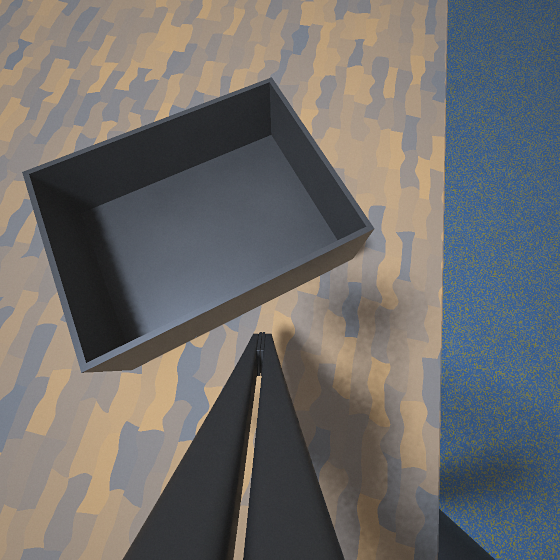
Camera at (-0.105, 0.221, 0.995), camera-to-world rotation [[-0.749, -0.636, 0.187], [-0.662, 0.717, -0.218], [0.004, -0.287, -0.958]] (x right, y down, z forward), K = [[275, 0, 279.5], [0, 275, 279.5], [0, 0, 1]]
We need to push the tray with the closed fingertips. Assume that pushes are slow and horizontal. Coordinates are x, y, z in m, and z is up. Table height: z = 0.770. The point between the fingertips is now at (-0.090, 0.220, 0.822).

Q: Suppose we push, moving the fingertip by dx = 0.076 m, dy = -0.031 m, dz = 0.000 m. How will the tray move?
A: It slides along with almost no turn.
